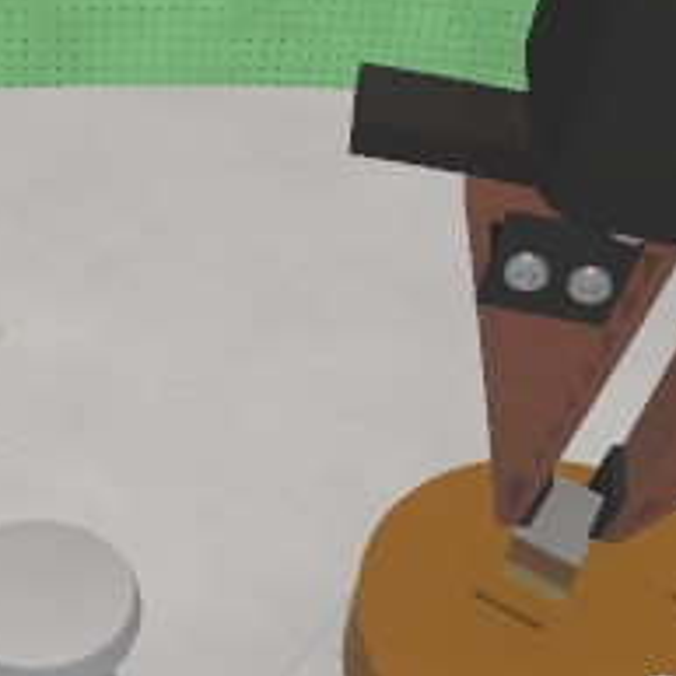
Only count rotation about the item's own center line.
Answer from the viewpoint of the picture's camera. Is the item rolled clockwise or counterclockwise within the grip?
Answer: Clockwise
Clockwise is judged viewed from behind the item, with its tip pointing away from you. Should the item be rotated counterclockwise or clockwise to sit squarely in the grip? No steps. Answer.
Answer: Counterclockwise
